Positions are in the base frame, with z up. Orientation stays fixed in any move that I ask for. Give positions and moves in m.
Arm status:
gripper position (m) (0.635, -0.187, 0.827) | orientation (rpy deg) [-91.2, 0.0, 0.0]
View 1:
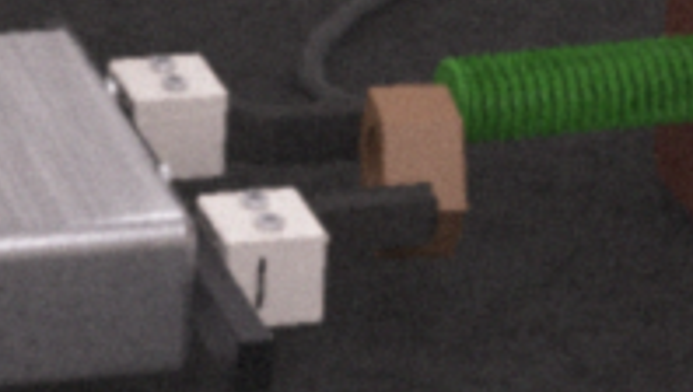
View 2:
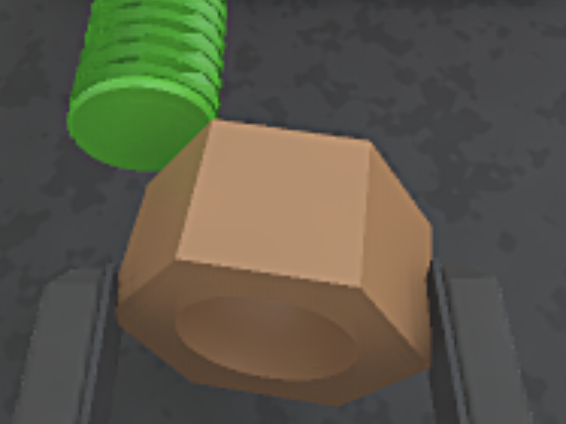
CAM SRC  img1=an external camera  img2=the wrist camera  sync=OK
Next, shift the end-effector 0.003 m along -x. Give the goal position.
(0.632, -0.187, 0.827)
